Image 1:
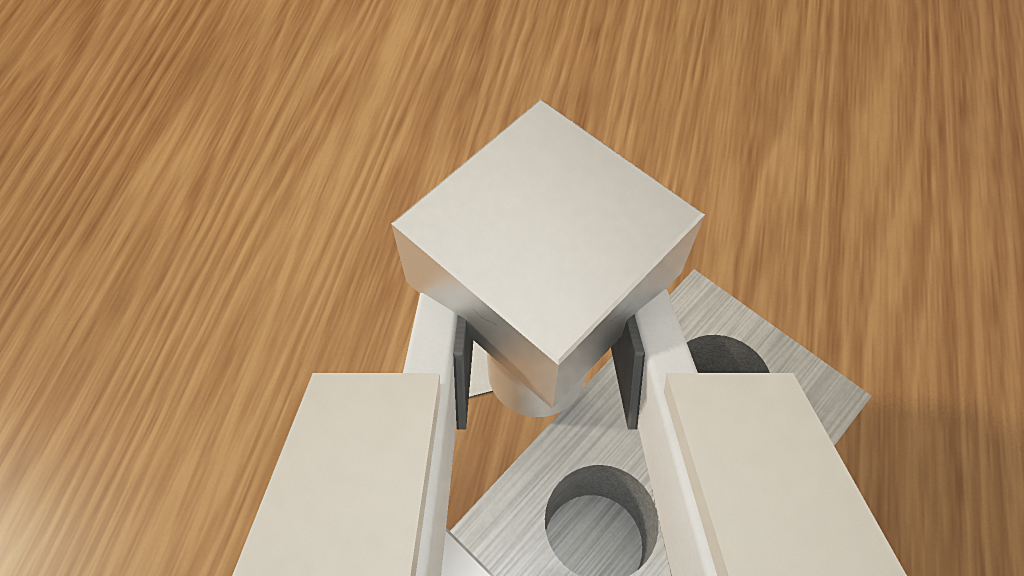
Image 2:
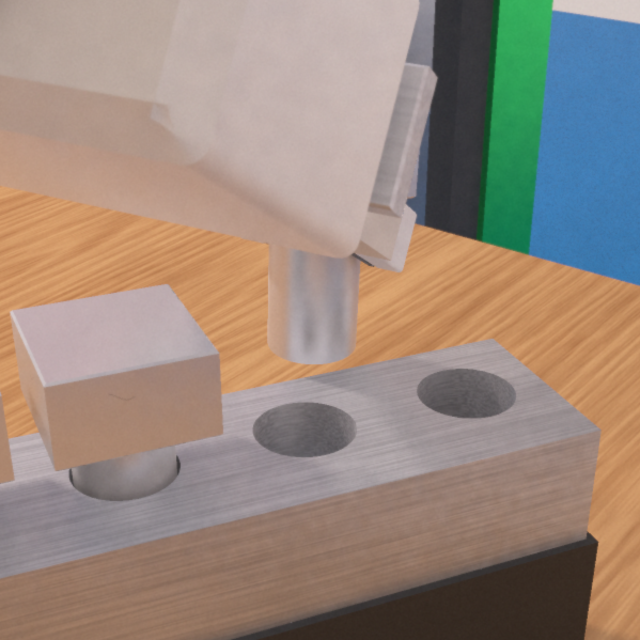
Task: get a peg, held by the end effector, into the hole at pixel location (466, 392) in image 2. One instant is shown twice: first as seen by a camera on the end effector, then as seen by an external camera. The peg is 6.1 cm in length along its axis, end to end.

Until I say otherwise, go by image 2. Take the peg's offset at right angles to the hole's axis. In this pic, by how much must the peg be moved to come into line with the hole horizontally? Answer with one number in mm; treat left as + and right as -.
-37.5 mm

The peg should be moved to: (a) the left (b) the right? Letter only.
b

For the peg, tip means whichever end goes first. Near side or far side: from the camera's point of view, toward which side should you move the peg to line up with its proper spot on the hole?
Near side

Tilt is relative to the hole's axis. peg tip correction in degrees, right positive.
1.9
